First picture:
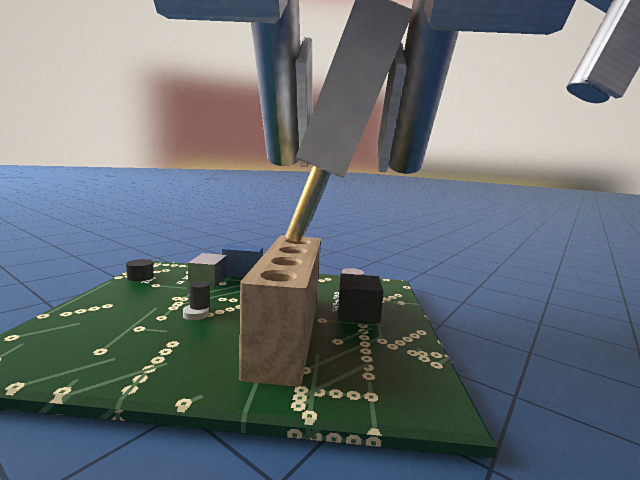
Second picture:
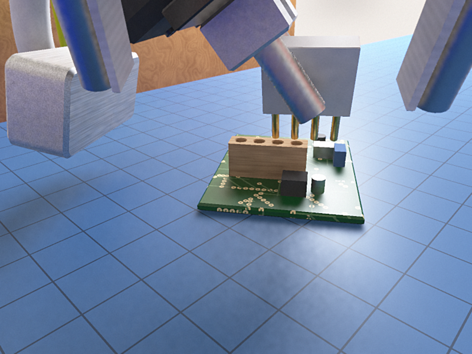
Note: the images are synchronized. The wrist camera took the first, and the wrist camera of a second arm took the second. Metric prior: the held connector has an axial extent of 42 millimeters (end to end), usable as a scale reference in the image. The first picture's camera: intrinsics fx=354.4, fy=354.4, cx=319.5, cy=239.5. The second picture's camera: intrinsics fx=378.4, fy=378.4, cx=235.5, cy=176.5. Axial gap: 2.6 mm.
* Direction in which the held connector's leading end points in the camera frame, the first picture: [-0.38, 0.90, 0.23]
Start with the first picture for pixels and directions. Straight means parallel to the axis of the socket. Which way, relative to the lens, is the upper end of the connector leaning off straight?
Toward the lens
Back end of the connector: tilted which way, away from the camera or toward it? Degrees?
Toward the camera, 2.8°
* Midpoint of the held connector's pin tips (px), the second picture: (304, 137)
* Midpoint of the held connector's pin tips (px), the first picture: (300, 227)
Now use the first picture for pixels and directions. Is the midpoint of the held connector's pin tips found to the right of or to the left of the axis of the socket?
Right
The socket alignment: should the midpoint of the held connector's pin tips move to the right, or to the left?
Left
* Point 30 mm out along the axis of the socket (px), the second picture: (270, 70)
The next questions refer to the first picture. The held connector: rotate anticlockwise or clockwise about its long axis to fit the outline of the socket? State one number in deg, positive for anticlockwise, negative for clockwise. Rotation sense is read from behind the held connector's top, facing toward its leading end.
0.0
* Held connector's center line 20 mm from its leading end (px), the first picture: (334, 142)
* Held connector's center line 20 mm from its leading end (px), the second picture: (306, 97)
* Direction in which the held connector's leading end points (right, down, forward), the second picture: [0.08, 0.71, 0.70]
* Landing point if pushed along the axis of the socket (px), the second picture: (303, 143)
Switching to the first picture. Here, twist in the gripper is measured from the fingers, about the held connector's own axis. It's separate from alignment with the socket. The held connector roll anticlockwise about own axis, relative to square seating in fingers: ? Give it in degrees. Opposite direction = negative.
-0.1
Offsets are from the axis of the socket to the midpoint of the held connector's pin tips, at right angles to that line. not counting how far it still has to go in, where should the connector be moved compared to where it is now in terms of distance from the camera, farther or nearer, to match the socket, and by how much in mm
nearer, 15.0 mm
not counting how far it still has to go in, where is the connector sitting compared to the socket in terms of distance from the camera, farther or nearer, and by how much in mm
farther, 15.0 mm
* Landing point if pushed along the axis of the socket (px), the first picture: (300, 238)
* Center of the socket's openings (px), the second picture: (268, 141)
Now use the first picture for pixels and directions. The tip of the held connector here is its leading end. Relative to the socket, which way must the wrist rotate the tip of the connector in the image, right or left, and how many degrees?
Right, 18.5 degrees
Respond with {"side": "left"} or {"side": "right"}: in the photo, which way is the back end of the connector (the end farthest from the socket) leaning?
{"side": "right"}
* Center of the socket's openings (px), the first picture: (290, 255)
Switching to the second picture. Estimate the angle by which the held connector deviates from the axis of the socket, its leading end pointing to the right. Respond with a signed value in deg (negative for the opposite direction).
1.4
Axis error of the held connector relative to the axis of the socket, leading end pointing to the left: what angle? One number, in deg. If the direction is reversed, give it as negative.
-1.4
